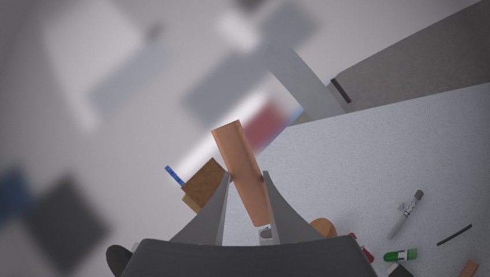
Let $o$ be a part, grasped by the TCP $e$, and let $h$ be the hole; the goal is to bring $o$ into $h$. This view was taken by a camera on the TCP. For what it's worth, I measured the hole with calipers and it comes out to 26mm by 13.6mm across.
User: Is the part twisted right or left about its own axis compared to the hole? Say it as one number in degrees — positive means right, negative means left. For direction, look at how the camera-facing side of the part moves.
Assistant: -5

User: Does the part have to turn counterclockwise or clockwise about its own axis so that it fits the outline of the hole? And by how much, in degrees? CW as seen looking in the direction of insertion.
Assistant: 5 degrees counterclockwise

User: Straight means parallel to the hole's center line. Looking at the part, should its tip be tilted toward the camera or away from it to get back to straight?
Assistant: away

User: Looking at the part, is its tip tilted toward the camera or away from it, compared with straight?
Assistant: toward

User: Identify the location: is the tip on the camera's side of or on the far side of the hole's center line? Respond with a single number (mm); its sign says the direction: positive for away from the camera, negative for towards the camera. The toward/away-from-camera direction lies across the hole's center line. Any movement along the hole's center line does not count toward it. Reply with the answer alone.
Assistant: -0.3

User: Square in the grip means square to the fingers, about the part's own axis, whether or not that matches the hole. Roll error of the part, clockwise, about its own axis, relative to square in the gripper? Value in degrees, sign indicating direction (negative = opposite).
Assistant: +7

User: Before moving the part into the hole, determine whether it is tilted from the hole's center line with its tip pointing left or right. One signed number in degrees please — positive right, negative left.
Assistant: +14

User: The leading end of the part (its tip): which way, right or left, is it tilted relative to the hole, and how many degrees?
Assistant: Right, 14°

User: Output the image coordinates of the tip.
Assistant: (266, 221)

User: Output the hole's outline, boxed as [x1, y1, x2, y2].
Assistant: [259, 227, 287, 238]

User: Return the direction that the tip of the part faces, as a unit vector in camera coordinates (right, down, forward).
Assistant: [0.38, 0.92, 0.10]

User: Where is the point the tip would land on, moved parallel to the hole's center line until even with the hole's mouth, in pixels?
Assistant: (268, 233)
